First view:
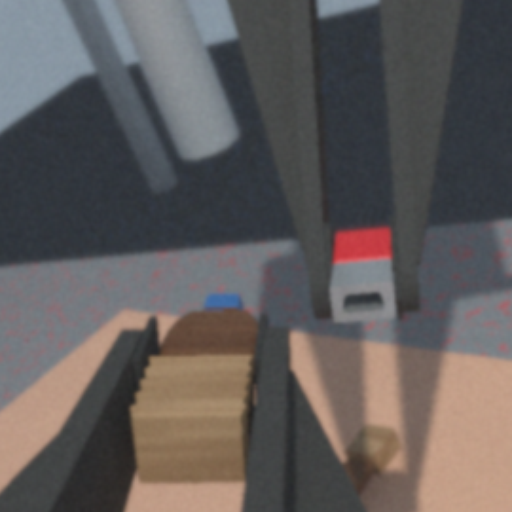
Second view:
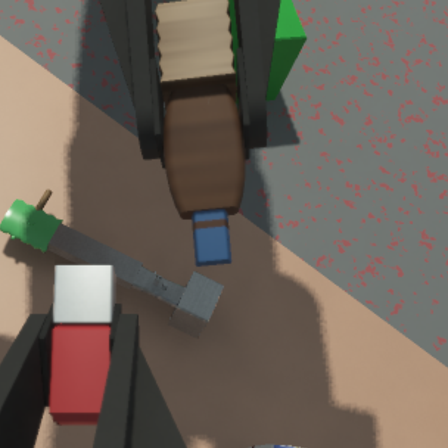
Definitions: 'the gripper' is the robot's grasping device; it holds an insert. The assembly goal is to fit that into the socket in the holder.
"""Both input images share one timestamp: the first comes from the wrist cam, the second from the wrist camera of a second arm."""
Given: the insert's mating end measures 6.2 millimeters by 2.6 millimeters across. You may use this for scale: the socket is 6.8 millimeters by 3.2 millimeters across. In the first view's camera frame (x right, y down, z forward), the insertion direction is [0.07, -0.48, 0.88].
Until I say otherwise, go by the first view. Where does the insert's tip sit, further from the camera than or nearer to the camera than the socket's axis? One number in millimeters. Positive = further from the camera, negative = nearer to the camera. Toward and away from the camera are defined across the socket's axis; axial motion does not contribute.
4.2
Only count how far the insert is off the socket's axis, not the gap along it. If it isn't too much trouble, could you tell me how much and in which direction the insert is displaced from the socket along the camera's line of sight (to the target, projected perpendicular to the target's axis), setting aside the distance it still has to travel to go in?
4.2 mm away from the camera
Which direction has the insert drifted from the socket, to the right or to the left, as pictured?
It has drifted to the left.
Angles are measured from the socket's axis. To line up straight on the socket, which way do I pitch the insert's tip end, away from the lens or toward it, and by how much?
Toward the lens, 3°
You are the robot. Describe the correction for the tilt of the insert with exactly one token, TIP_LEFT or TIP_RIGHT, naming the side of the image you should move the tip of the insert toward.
TIP_RIGHT
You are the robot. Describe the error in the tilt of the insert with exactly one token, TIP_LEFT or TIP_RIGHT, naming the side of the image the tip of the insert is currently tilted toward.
TIP_LEFT
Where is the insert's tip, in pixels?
(224, 301)
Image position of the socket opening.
(363, 302)
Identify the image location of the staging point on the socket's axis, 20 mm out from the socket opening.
(361, 360)
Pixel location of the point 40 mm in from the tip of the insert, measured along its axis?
(196, 420)
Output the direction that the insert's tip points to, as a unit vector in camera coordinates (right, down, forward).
[0.01, -0.43, 0.90]
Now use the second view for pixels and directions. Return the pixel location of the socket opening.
(85, 271)
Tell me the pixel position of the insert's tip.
(213, 262)
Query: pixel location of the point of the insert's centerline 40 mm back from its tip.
(195, 51)
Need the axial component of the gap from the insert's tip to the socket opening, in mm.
0.6 mm
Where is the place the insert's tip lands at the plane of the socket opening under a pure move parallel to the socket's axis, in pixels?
(213, 266)
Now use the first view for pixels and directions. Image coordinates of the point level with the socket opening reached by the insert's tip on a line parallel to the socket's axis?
(224, 299)
